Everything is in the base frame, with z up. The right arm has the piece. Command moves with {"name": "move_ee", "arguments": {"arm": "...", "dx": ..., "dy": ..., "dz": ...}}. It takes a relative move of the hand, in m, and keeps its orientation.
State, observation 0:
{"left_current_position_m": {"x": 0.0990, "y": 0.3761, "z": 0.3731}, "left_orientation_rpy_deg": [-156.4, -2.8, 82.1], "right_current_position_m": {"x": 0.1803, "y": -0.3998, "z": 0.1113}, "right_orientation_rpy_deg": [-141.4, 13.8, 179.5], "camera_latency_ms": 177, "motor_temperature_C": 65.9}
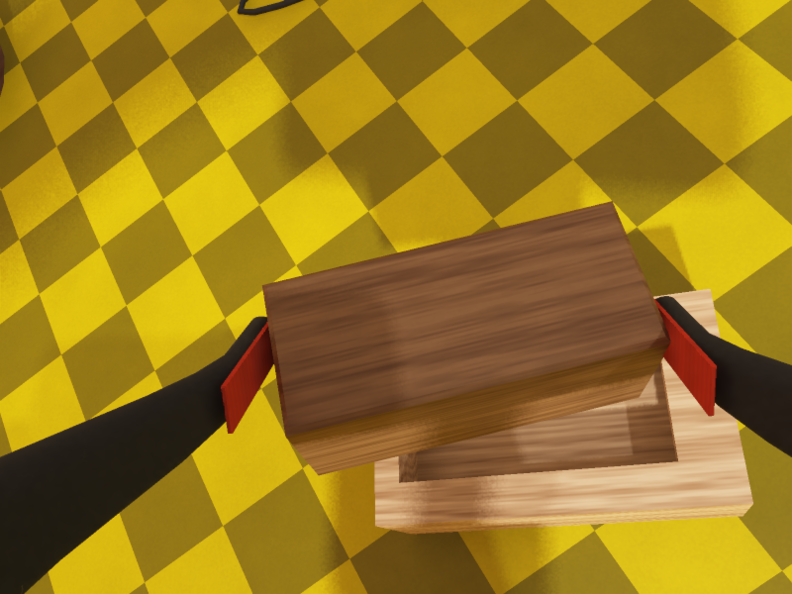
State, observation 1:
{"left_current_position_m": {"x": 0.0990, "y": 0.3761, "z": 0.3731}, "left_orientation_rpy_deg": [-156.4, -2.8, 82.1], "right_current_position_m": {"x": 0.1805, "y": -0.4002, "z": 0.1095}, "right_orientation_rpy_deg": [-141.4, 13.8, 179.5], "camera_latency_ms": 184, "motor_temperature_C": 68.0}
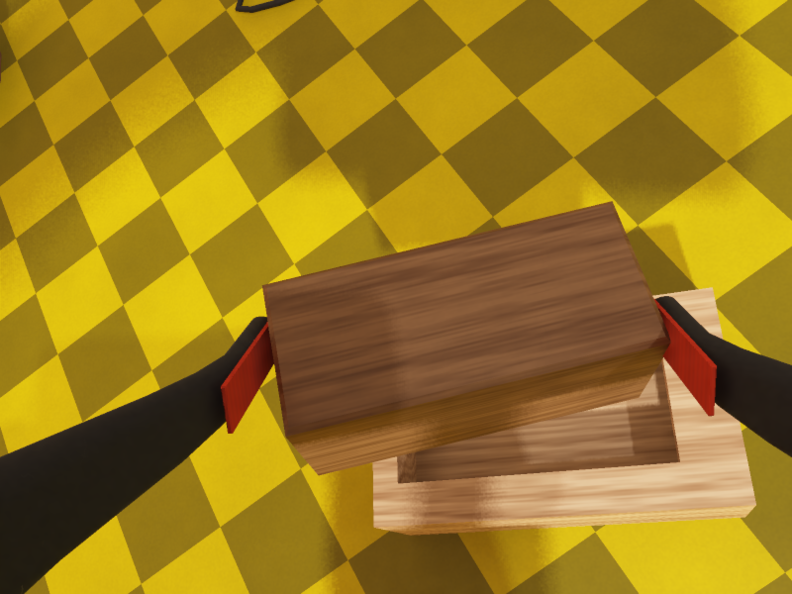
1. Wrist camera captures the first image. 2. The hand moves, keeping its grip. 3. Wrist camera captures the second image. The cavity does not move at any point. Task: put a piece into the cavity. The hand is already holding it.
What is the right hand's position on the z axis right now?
0.1095 m
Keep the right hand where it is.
{"name": "move_ee", "arguments": {"arm": "right", "dx": 0.0000, "dy": 0.0000, "dz": 0.0000}}
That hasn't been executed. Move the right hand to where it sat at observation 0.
{"name": "move_ee", "arguments": {"arm": "right", "dx": -0.0002, "dy": 0.0004, "dz": 0.0018}}
